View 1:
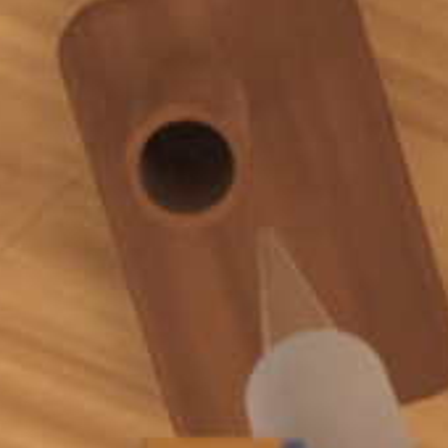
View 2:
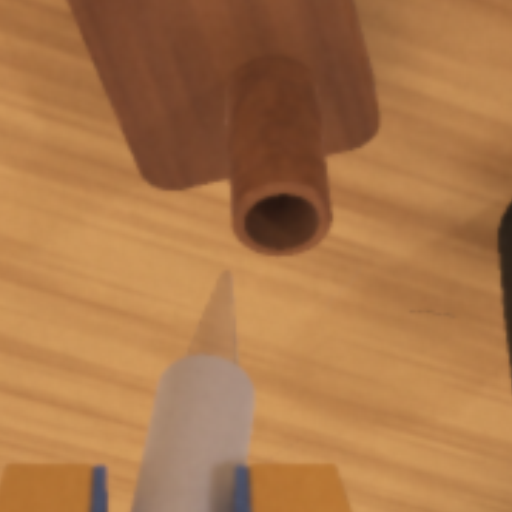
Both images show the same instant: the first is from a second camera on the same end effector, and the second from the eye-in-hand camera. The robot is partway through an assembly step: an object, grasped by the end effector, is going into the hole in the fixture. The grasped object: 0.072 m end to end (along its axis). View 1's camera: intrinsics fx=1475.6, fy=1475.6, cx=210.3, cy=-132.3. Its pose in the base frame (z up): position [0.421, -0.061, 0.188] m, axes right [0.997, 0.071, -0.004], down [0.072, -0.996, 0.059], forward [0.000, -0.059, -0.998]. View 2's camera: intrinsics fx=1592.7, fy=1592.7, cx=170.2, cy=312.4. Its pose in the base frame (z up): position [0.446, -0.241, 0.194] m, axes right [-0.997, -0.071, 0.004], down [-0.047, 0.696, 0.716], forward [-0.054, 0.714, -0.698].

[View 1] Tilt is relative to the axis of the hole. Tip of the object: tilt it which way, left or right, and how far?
7° to the right
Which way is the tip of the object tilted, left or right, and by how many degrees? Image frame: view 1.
Left, 7 degrees
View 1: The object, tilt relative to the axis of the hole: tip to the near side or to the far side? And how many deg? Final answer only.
12° to the near side
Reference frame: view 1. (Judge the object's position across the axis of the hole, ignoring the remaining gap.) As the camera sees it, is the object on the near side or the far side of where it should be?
the far side
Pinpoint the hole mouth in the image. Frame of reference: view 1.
(186,167)
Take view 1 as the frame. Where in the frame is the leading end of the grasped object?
(266,234)
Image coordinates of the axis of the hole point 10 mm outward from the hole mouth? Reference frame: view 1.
(184,194)
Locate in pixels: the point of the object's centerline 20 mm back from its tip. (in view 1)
(305,357)
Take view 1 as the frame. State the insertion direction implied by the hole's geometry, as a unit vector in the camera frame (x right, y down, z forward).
[0.00, -0.06, 1.00]
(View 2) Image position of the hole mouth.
(281,222)
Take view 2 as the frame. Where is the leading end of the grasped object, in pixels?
(226,275)
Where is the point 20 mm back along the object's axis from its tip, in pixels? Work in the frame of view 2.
(210,369)
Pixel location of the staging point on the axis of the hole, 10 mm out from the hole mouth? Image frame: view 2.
(286,275)
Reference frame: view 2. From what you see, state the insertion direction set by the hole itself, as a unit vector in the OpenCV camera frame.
[0.00, -0.72, 0.70]
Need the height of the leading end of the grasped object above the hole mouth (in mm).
13
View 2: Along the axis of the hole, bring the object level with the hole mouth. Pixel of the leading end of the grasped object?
(223,205)
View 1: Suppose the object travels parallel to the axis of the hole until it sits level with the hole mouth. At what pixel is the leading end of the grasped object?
(262,195)
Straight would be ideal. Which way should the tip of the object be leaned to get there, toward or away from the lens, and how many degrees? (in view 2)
Toward the lens, 12°
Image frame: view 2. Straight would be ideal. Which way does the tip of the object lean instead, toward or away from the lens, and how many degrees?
Away from the lens, 12°
